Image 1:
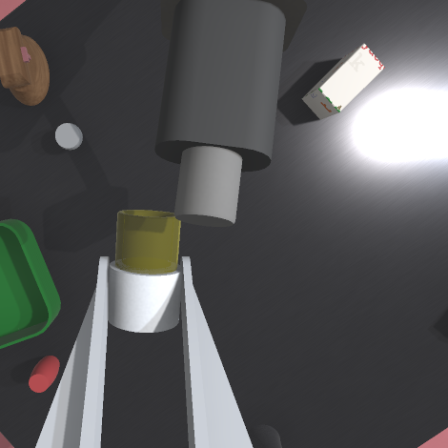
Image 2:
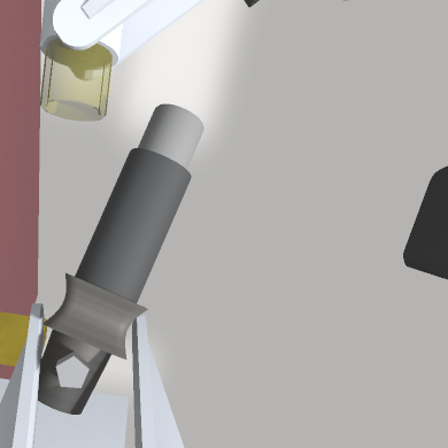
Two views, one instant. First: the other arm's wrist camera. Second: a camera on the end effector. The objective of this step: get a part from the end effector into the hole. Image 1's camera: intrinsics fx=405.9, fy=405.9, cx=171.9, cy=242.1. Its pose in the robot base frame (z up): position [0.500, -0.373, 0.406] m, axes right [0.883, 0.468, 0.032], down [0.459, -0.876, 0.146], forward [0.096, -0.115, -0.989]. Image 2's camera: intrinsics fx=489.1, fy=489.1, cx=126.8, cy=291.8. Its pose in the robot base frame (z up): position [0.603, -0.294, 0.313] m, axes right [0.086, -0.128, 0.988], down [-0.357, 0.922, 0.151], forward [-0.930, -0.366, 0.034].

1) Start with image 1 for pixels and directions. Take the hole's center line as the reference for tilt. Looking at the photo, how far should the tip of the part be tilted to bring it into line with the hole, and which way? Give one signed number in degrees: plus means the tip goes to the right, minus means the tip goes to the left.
3.5°
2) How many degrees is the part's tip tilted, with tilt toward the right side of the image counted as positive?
-3.5°
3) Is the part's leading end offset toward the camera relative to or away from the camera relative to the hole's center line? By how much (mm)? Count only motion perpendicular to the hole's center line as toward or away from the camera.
26.0 mm toward
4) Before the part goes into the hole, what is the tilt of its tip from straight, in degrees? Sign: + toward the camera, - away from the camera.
+17.2°
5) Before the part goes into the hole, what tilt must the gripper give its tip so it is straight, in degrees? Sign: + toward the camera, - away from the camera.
-17.2°
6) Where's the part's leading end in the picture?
(204, 220)
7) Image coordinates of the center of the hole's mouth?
(149, 213)
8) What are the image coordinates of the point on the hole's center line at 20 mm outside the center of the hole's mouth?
(154, 136)
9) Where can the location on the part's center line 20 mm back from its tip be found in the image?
(215, 128)
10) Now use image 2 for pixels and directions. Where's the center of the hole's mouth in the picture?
(73, 111)
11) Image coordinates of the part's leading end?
(179, 118)
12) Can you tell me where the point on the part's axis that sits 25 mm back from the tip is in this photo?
(137, 215)
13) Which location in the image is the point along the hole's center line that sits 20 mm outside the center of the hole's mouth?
(64, 188)
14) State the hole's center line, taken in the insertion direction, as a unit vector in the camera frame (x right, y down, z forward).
[0.12, -0.99, -0.05]
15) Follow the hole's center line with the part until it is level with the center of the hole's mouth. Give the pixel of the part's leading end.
(181, 109)
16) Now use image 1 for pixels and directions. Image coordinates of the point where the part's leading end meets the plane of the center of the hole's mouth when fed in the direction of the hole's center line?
(203, 231)
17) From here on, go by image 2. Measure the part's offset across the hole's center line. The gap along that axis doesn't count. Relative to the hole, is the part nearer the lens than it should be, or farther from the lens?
Nearer
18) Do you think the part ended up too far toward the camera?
Yes
